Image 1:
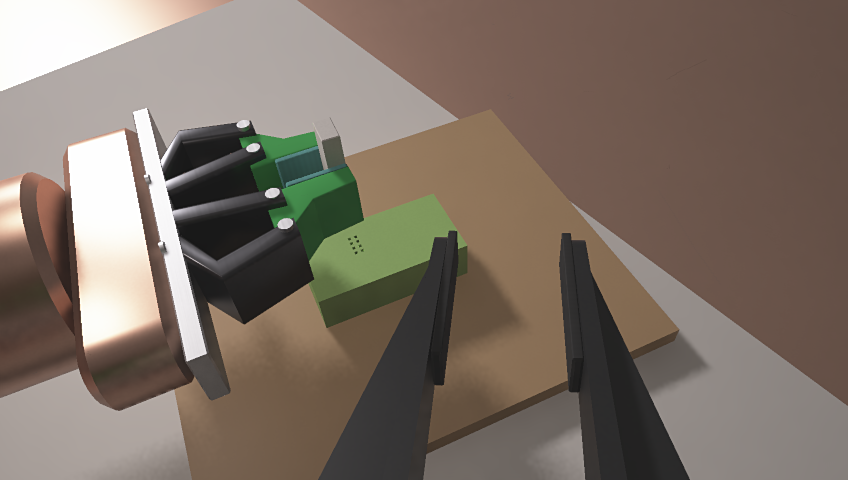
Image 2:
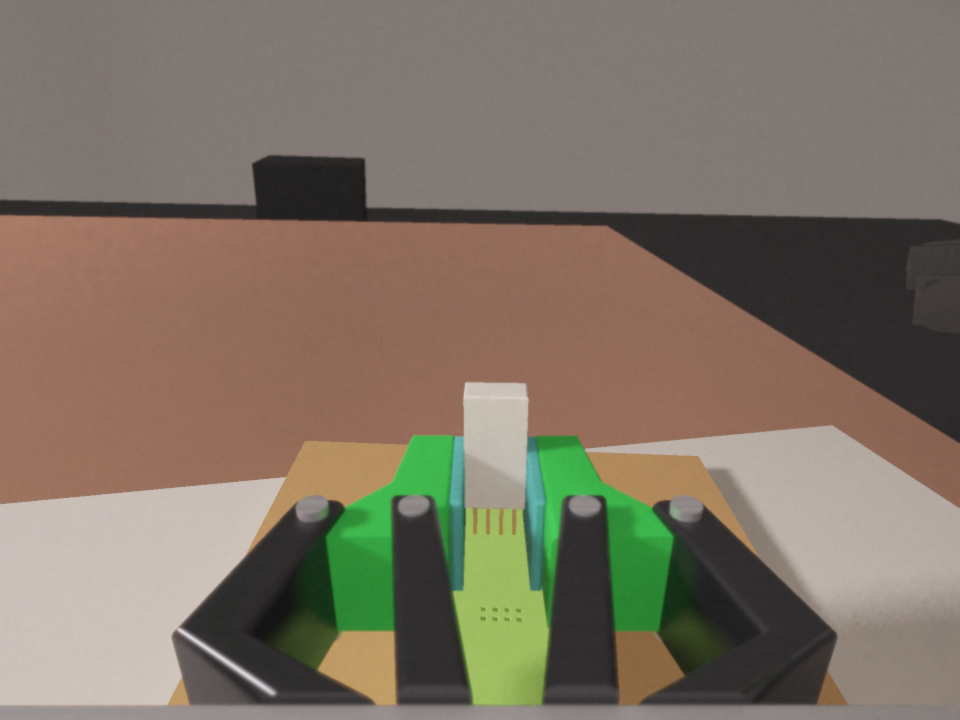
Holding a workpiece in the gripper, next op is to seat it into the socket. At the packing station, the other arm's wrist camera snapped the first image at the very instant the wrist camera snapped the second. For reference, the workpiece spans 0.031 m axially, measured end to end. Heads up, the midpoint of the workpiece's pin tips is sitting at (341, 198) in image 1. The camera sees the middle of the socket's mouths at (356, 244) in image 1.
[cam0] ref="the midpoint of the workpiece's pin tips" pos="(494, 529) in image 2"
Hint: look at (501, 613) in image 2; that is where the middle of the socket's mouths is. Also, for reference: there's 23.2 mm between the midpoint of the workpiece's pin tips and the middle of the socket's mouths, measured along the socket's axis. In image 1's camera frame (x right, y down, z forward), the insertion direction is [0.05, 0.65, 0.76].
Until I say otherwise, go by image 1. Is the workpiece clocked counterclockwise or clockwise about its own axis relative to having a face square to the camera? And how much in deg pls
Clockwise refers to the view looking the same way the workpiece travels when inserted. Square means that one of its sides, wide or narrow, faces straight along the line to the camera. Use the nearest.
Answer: 8° counterclockwise

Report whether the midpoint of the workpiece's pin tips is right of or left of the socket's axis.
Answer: left

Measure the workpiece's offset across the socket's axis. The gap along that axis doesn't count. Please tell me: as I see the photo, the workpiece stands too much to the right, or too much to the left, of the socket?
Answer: Too much to the left

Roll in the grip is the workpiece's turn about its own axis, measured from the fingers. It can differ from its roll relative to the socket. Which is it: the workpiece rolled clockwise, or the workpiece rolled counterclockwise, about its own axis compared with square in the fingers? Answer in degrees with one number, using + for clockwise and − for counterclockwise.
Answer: 2

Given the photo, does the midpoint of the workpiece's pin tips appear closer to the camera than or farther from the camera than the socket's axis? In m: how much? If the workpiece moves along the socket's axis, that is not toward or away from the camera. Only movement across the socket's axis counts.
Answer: 0.002 m farther

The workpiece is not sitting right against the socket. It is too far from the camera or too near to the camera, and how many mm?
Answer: Too far from the camera, by 2 mm.

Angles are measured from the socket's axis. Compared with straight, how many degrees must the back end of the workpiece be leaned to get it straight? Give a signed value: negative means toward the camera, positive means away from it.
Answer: -2°

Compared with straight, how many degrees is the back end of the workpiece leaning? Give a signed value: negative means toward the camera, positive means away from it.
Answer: +2°

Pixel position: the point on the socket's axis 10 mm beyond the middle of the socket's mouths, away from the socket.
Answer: (352, 227)

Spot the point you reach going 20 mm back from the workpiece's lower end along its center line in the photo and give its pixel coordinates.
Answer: (331, 154)

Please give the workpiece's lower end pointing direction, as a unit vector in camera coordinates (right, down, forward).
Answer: [0.07, 0.68, 0.73]

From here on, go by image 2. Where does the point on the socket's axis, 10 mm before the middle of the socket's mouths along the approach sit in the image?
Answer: (504, 577)

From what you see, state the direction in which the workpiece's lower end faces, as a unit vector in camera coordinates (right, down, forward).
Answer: [0.00, 0.92, 0.39]

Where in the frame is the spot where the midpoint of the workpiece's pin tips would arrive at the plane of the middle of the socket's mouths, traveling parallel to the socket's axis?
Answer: (488, 617)

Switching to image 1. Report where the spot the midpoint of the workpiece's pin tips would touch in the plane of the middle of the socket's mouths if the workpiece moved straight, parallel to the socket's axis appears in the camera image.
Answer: (350, 240)

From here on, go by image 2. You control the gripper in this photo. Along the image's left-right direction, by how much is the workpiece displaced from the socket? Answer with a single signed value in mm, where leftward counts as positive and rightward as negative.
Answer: +3 mm

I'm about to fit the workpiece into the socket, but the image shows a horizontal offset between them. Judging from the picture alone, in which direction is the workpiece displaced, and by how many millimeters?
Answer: Left, 3 mm.
